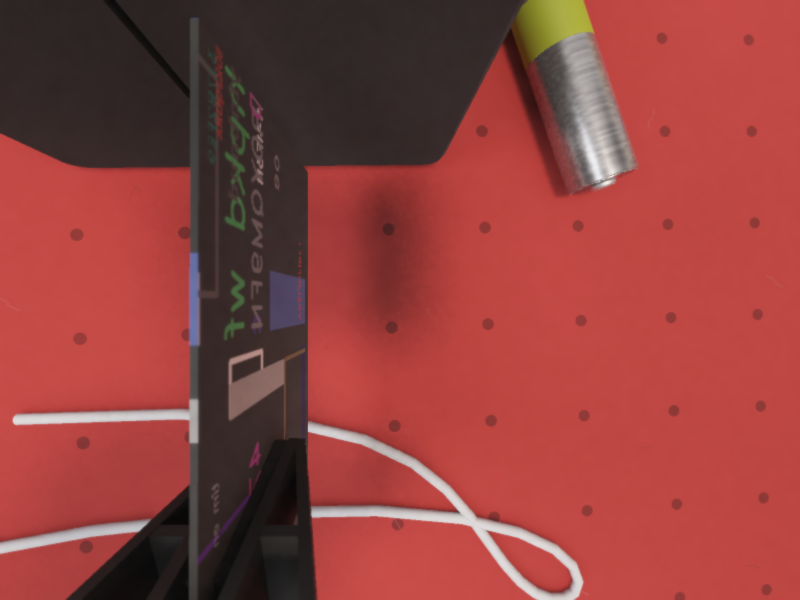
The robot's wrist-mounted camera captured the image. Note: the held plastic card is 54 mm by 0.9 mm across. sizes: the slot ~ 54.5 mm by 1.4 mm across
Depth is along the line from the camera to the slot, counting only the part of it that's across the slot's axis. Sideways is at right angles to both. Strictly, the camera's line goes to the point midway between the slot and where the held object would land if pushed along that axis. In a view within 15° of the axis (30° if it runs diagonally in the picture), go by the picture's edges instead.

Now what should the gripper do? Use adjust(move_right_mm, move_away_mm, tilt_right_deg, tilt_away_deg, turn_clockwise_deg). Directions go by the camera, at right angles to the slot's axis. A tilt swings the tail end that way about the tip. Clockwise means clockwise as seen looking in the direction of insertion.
adjust(-12.8, 8.5, 2, -1, 5)
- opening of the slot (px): (191, 96)
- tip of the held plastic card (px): (271, 123)
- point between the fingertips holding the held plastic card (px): (275, 463)
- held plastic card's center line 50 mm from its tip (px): (270, 416)
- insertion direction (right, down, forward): [-0.03, -1.00, 0.00]
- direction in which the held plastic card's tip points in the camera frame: [0.00, -1.00, 0.00]
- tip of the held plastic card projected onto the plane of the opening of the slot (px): (269, 84)
